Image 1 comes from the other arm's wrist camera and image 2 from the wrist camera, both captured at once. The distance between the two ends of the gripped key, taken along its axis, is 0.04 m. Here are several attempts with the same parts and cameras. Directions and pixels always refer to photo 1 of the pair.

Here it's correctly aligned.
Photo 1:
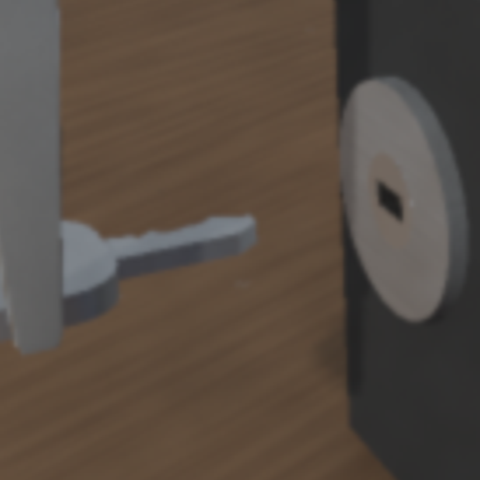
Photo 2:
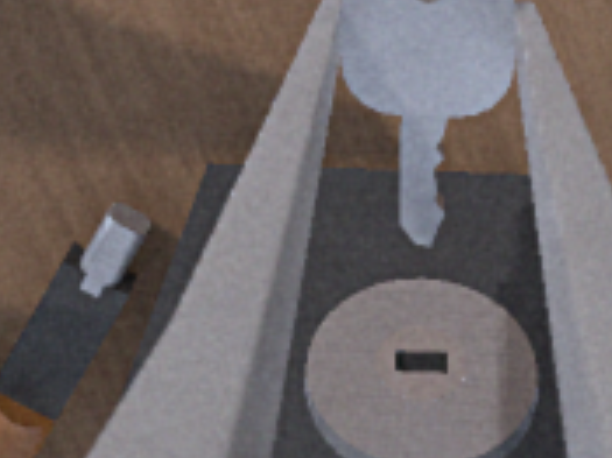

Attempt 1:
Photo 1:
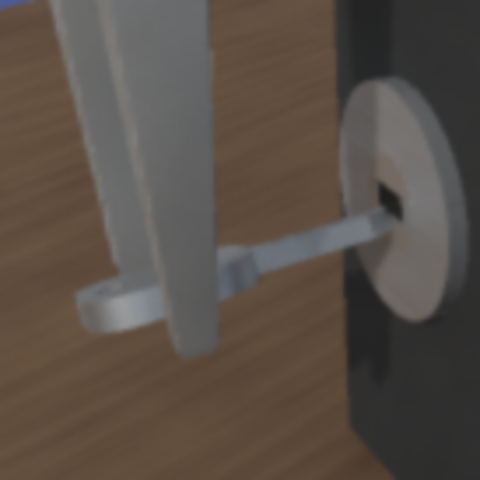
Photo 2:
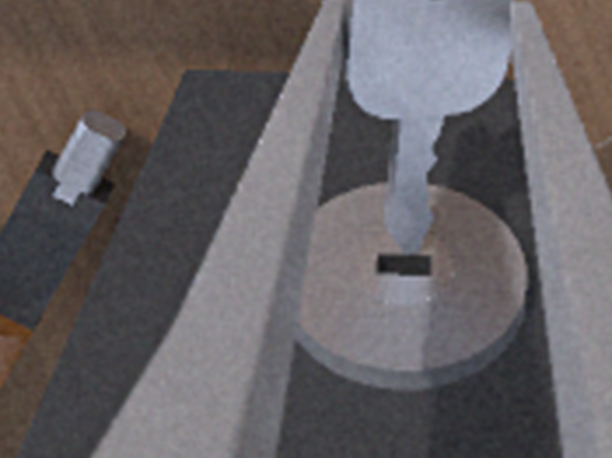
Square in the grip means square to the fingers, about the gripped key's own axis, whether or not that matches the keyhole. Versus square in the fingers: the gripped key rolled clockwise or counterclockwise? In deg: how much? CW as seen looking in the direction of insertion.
counterclockwise, 21.0°
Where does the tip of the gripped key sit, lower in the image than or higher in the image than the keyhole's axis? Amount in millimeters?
lower, 2.1 mm
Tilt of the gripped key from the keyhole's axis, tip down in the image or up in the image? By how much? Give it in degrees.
up, 5.1°
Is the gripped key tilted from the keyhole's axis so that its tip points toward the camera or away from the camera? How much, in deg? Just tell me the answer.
toward, 6.9°

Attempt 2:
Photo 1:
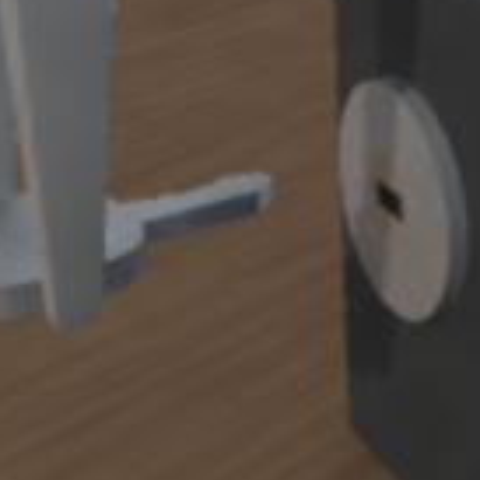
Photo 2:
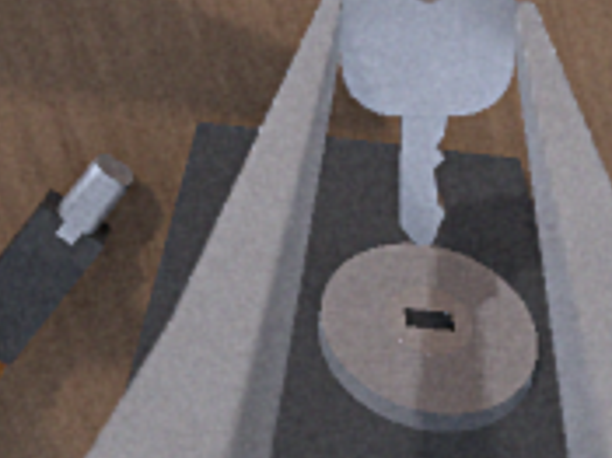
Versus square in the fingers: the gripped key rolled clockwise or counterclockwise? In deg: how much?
counterclockwise, 3.5°
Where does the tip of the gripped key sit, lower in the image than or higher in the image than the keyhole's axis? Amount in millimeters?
higher, 4.6 mm
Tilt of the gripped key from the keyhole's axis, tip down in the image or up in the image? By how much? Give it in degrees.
up, 3.5°
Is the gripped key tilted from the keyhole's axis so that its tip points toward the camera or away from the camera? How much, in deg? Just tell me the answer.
away, 7.4°

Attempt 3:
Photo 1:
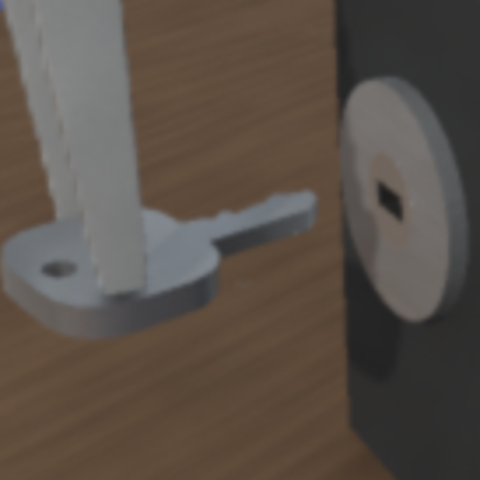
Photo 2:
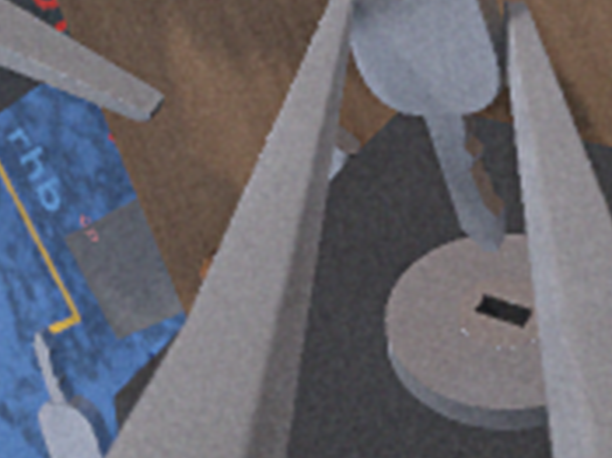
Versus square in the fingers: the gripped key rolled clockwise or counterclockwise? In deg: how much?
clockwise, 32.1°
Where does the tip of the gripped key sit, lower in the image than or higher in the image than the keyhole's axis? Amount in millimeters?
higher, 1.5 mm
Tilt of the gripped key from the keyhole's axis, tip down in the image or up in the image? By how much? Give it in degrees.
up, 5.0°
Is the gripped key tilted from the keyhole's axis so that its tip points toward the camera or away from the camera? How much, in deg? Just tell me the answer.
away, 15.1°
